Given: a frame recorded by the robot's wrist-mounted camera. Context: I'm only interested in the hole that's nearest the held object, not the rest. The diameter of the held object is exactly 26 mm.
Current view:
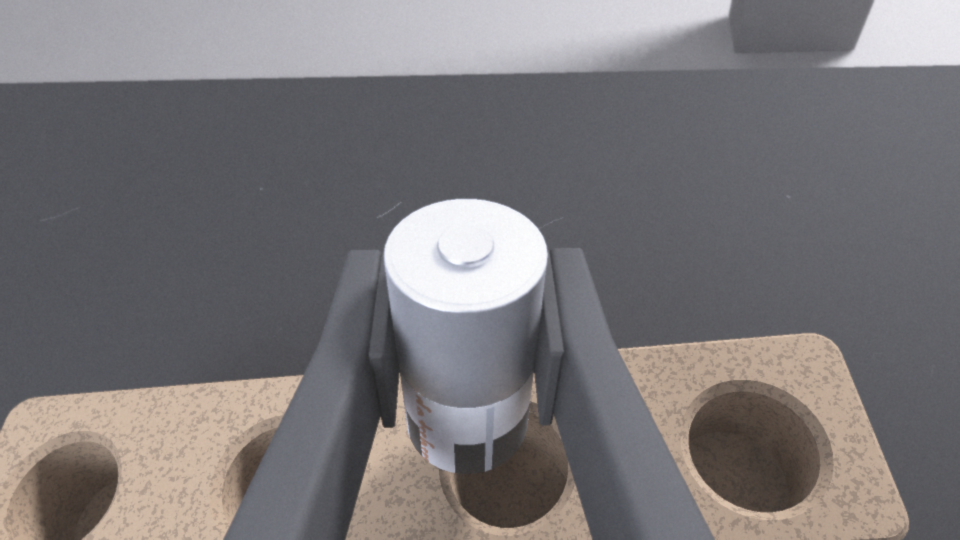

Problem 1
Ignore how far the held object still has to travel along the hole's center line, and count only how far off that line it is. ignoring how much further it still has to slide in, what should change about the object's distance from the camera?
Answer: make it closer
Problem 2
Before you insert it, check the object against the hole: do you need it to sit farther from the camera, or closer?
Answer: Closer
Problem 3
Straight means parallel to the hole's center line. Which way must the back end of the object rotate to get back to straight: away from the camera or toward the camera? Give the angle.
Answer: Toward the camera, 7°
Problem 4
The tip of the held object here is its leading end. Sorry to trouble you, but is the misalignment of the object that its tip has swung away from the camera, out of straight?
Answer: No
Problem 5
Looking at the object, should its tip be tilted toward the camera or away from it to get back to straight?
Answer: away
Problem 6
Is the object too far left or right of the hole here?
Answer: left
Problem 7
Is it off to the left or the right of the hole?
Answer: left
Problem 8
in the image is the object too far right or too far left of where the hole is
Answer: too far left
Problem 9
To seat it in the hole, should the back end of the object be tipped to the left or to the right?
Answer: left
